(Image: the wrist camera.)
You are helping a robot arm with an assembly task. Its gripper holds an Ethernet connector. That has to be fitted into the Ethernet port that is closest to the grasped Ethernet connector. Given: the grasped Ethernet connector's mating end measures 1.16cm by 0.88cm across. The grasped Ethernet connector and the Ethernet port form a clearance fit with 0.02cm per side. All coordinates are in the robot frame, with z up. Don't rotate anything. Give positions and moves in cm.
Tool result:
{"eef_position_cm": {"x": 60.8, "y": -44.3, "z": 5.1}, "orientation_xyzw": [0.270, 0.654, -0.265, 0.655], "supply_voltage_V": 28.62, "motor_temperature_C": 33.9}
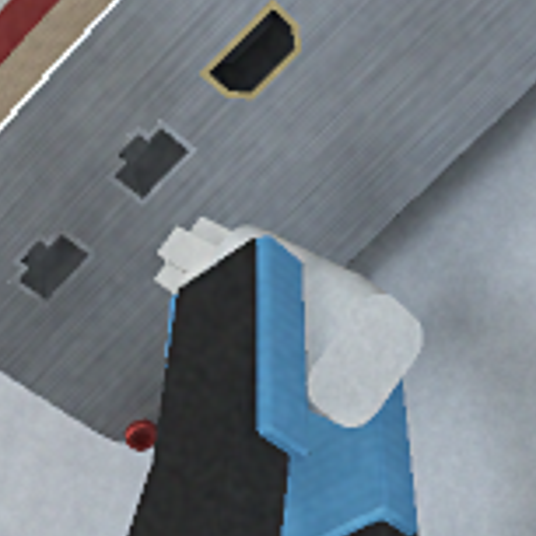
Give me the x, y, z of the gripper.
{"x": 60.8, "y": -44.3, "z": 5.1}
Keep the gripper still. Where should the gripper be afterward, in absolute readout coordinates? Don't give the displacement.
{"x": 60.8, "y": -44.3, "z": 5.1}
